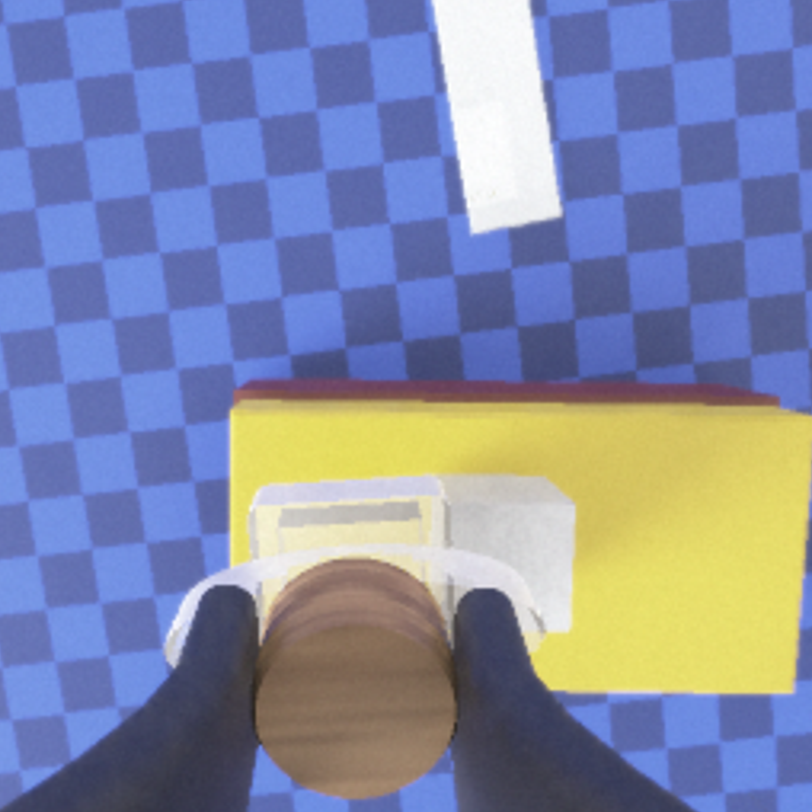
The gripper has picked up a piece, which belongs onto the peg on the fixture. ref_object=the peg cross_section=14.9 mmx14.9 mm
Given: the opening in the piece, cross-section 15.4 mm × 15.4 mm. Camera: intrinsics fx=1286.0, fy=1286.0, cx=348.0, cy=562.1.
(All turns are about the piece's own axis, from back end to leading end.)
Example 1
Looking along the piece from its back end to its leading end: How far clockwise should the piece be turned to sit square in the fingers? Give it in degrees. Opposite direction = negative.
+4

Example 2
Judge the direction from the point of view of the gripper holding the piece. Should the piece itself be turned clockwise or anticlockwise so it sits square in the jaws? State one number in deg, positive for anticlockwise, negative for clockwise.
-4
